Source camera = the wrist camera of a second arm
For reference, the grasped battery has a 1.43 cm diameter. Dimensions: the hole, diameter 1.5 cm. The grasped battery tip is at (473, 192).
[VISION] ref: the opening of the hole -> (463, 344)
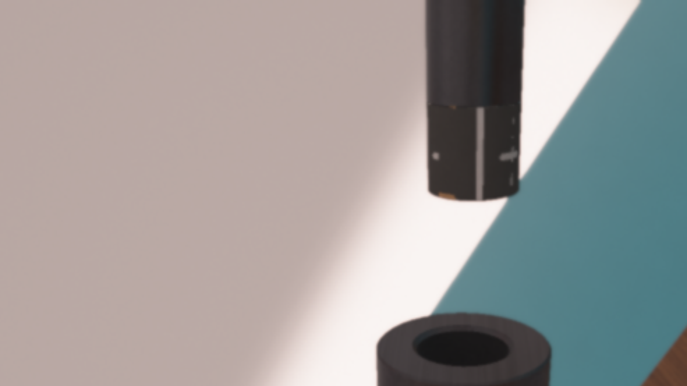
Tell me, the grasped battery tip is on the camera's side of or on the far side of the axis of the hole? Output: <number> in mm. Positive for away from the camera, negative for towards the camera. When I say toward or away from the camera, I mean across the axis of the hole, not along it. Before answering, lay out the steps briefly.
Leading end at (473, 192), hole at (463, 344)
Gap along the axis ≈ 23.8 mm
Pushed straight in, it lands at (470, 332)
Its miss has a component of 11.8 px away from the camera
Scale that way ≈ 2.47 px/mm
Offset = 11.8 / 2.47 = 4.8 mm
Final answer: 4.8

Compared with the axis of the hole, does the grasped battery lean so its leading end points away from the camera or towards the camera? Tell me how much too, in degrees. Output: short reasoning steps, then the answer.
If it were straight, the grasped battery would be seen about 76° from end-on
It's seen about 77° from end-on
Its tail end leans 77 - 76 = 1° away from the camera, so its leading end points towards the camera
Final answer: towards, 1°

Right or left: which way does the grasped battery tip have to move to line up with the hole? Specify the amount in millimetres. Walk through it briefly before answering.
Leading end at (473, 192), hole at (463, 344)
Gap along the axis ≈ 23.8 mm
Pushed straight in, it lands at (470, 332)
Its miss has a component of 7.3 px right
Scale that way ≈ 6.11 px/mm
Offset = 7.3 / 6.11 = 1.2 mm
Final answer: left, 1.2 mm
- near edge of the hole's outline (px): (462, 364)
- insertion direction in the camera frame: [0.01, 0.91, 0.42]
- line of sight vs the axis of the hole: 66°
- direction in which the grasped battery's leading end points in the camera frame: [0.02, 0.91, 0.41]
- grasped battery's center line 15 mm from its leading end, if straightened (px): (475, 91)
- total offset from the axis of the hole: 4.9 mm
